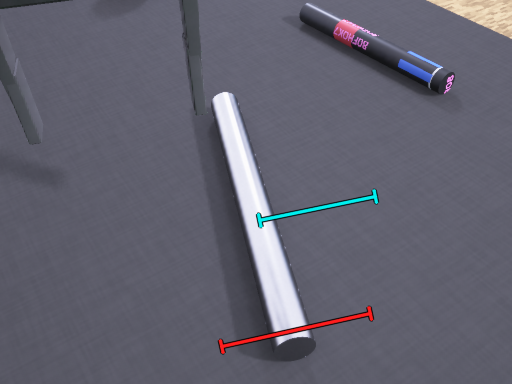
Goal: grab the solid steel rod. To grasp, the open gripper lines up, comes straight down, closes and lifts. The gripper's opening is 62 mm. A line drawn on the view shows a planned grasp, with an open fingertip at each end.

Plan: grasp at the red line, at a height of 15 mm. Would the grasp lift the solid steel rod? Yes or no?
No
